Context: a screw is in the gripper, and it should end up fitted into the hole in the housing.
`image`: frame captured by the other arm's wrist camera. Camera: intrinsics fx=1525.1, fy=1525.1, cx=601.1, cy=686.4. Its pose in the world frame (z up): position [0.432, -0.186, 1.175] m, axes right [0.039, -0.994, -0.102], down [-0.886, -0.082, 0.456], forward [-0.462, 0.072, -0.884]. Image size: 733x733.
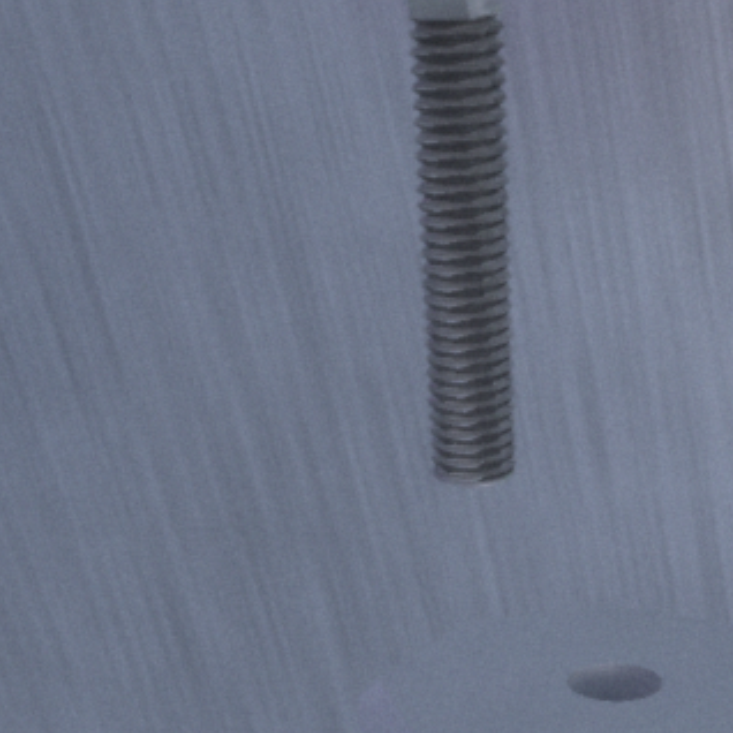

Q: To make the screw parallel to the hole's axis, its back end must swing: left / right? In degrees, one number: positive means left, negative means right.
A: -1
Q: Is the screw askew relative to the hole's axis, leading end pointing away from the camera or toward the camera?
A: away
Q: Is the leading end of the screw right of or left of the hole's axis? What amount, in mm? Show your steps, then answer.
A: Leading end at [474, 472], hole at [614, 681]
Gap along the axis ≈ 11.7 mm
Pushed straight in, it lands at [477, 659]
Its miss has a component of 137.4 px left
Scale that way ≈ 16.57 px/mm
Offset = 137.4 / 16.57 = 8.3 mm
=> left, 8.3 mm
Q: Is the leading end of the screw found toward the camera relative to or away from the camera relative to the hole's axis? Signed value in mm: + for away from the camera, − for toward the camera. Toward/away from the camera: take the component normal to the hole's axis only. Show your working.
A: Leading end at [474, 472], hole at [614, 681]
Gap along the axis ≈ 11.7 mm
Pushed straight in, it lands at [477, 659]
Its miss has a component of 22.3 px away from the camera
Scale that way ≈ 6.44 px/mm
Offset = 22.3 / 6.44 = 3.5 mm
=> 3.5
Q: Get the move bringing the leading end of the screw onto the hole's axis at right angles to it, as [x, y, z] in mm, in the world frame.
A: [0.4, -8.7, 2.3]
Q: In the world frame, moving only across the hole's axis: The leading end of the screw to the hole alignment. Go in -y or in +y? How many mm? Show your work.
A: Move right ≈ 8.3 mm, along [0.02, -0.99, -0.13]
Move away from the camera ≈ -3.5 mm, along [-0.07, 0.13, -0.99]
y: 8.3 × -0.99 + -3.5 × 0.13 = -8.7 mm
=> -y, 8.7 mm
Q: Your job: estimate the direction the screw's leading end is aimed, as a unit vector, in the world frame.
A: [-1.00, -0.03, -0.07]
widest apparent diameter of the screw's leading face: 83 px
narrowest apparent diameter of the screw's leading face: 32 px
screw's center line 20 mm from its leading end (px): [460, 112]
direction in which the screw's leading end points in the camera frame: [-0.01, 0.86, 0.52]
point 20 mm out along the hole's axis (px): [622, 343]
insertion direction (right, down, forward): [-0.02, 0.92, 0.40]
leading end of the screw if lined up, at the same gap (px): [619, 490]
